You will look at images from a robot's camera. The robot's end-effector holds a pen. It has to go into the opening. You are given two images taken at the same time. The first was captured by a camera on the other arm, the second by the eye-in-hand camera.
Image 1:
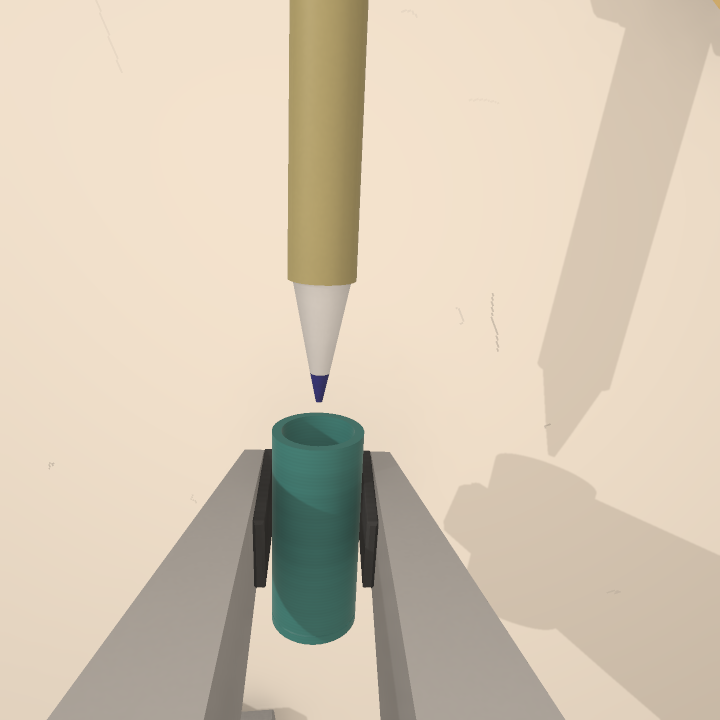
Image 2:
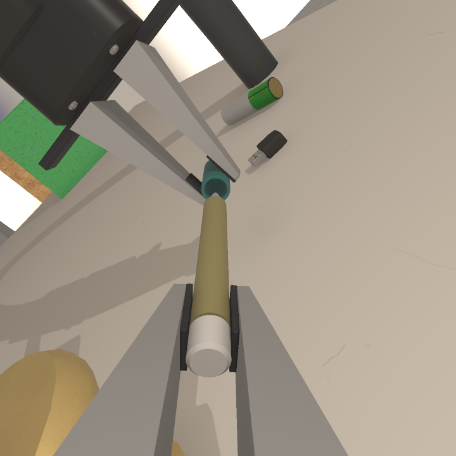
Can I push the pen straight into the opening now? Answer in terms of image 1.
Yes. It's lined up and straight, so slide it straight in.
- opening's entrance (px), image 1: (318, 430)
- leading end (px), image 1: (319, 401)
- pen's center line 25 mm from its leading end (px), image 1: (322, 247)
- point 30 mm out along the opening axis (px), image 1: (322, 248)
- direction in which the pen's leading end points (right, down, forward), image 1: [-0.04, 0.95, 0.31]
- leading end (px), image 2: (215, 192)
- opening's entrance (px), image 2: (215, 189)
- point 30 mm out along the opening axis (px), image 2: (214, 210)
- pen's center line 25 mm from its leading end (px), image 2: (214, 210)
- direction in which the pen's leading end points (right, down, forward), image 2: [-0.01, -0.42, 0.91]
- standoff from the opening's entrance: 0.005 m
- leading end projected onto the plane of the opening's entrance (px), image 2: (215, 189)
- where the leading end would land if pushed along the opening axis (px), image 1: (318, 430)
